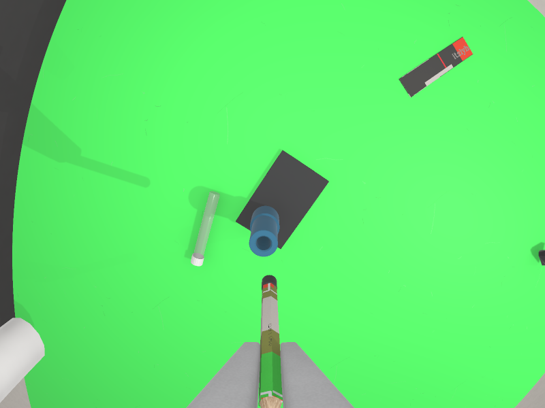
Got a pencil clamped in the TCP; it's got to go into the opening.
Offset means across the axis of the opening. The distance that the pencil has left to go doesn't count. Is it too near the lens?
No
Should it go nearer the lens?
Yes
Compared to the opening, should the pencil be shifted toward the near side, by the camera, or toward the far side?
Toward the near side, 2.1 mm.
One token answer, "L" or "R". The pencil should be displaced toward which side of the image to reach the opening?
L
